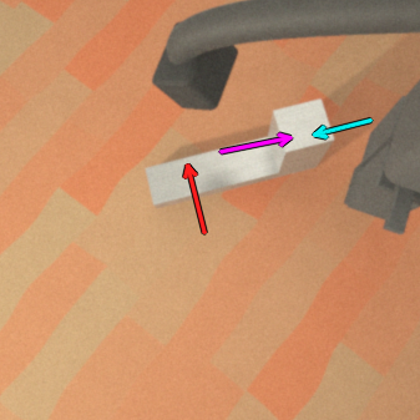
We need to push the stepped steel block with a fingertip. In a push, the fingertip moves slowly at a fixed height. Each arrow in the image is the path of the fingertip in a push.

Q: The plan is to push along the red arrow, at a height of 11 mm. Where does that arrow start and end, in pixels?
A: From (204, 232) to (187, 165)

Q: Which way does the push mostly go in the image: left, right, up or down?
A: up

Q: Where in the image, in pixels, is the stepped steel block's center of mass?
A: (261, 154)

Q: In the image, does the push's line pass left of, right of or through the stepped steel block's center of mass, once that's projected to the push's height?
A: Left of it

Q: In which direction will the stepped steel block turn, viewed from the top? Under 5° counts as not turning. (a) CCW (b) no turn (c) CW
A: c
